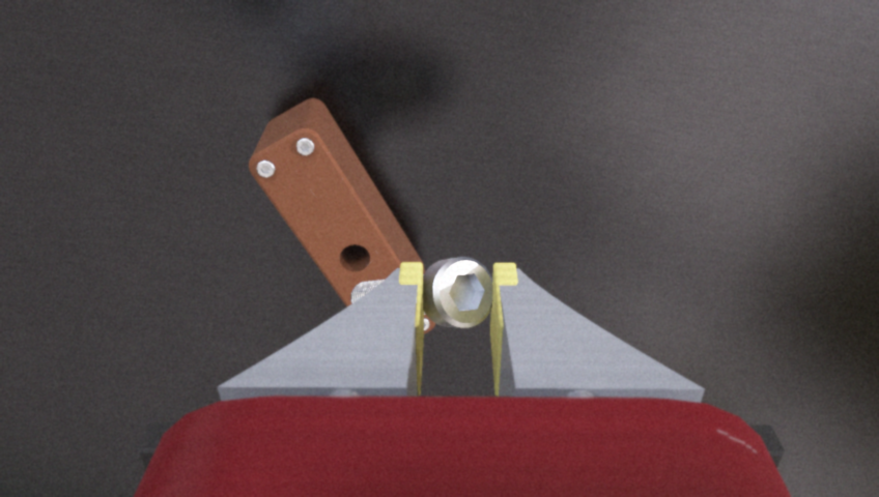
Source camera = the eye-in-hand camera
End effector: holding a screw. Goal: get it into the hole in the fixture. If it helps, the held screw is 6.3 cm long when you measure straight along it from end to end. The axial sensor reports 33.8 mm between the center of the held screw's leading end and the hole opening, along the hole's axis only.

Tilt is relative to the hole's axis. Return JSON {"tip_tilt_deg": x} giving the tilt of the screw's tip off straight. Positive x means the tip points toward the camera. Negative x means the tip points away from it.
{"tip_tilt_deg": -30}
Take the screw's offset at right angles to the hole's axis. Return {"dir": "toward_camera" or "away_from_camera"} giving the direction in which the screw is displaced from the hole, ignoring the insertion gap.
{"dir": "toward_camera"}
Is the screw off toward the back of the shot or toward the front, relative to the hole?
Toward the front
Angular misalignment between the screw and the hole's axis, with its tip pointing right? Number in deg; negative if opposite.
-20
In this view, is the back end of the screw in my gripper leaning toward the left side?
No
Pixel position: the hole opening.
[354, 258]
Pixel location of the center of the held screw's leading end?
[365, 297]
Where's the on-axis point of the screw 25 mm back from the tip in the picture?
[398, 295]
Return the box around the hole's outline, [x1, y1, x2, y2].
[339, 244, 370, 271]
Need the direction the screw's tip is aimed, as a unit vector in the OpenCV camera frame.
[-0.47, 0.09, 0.88]
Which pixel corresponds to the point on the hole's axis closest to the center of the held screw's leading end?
[355, 306]
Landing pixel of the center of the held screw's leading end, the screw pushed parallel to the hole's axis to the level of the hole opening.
[363, 250]
